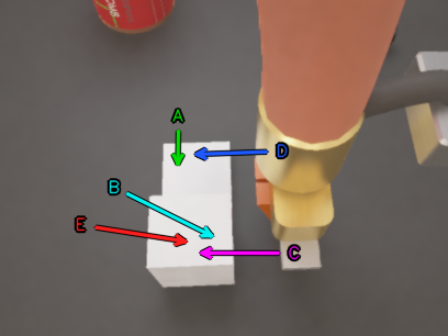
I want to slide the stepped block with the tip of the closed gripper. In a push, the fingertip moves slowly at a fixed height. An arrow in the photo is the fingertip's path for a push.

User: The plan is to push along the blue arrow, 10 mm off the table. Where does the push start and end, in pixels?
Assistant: From (266, 151) to (196, 154)

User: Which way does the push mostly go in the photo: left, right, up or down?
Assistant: left

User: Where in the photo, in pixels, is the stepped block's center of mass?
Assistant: (195, 225)

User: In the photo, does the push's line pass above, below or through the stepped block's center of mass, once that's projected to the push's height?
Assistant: Above it

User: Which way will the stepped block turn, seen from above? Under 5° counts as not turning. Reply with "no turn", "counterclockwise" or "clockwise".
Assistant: counterclockwise
